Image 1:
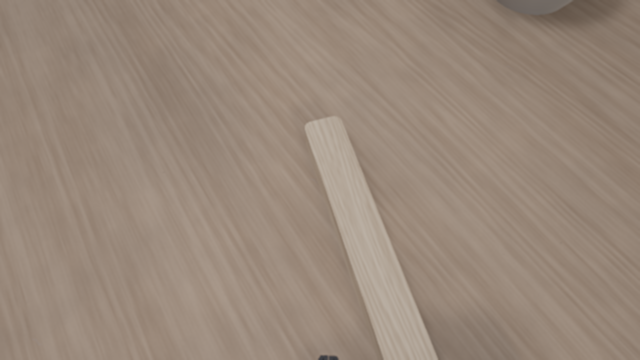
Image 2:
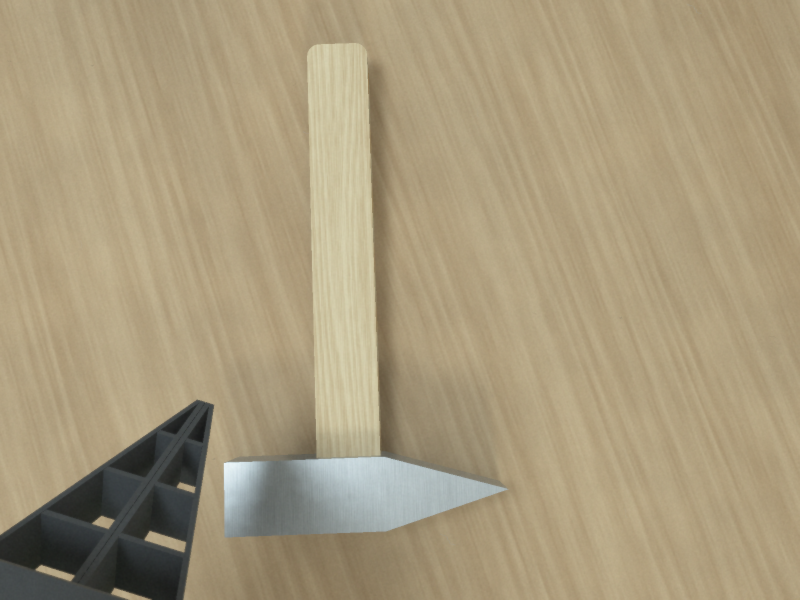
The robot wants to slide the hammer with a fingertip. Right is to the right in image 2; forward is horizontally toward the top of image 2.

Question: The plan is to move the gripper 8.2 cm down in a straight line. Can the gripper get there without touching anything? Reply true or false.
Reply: false
